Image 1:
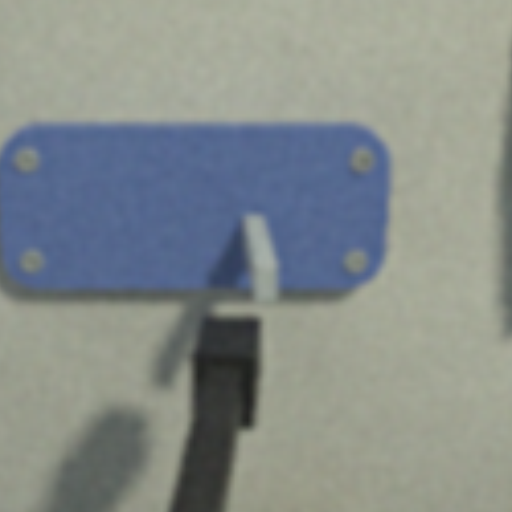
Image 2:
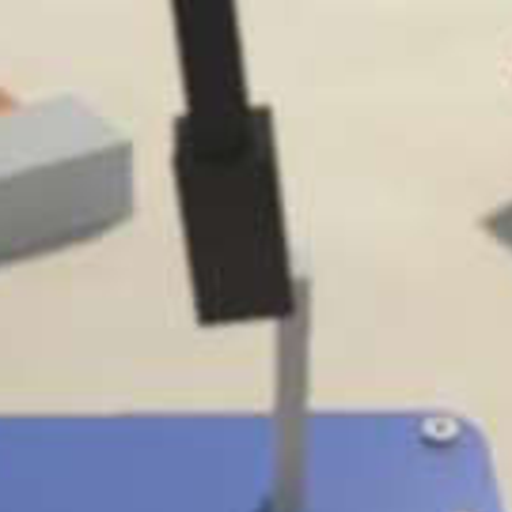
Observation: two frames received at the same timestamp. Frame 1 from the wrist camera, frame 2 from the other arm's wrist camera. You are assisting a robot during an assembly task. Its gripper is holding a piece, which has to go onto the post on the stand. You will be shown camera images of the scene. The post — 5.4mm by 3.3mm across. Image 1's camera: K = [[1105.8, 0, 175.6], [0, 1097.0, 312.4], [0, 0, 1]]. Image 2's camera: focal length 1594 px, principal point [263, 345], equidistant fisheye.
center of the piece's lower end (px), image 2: [245, 292]
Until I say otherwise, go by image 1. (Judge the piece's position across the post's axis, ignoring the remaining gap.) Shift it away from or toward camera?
Toward
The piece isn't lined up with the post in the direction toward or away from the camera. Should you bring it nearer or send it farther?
Nearer
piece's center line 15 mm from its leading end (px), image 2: [225, 152]
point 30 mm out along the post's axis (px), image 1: [284, 360]
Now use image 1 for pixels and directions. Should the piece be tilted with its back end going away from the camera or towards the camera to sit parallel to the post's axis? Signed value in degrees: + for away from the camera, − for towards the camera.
+2
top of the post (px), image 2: [294, 263]
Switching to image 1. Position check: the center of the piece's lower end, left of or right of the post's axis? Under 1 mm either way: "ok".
left
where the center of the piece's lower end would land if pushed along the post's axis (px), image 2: [245, 314]
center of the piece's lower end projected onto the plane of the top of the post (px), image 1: [231, 342]
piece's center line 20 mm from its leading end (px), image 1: [220, 402]
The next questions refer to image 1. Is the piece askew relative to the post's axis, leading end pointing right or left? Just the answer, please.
right
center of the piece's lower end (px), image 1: [232, 348]
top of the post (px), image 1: [266, 284]
